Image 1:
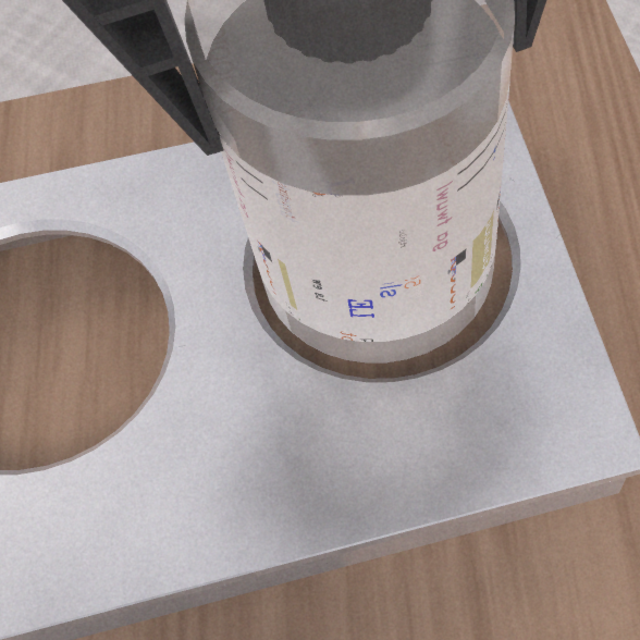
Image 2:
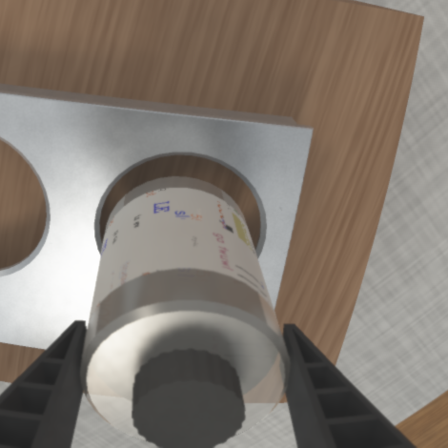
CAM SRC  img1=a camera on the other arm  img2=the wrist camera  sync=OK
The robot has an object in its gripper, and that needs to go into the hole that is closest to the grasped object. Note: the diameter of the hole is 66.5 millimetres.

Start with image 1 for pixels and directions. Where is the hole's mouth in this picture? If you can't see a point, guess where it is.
(382, 257)
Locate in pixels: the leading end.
(378, 264)
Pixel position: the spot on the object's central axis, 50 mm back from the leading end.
(364, 131)
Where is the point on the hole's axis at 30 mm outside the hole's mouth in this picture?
(374, 185)
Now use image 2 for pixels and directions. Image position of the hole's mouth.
(180, 232)
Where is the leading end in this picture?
(176, 239)
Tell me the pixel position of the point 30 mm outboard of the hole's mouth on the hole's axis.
(183, 272)
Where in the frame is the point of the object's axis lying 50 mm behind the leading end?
(181, 313)
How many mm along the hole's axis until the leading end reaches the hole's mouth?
1.4 mm
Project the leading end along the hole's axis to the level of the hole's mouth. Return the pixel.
(176, 238)
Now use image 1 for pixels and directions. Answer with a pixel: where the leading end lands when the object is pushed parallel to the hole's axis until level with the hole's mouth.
(379, 267)
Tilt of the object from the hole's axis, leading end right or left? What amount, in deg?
0°
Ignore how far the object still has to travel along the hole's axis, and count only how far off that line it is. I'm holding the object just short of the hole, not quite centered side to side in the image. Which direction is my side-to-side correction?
Rightward.
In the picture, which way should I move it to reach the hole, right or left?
right
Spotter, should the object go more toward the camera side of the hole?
No
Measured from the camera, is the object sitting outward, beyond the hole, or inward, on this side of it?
Inward
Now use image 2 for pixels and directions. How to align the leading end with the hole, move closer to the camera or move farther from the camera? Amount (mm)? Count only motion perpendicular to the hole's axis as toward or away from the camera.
closer, 2.3 mm
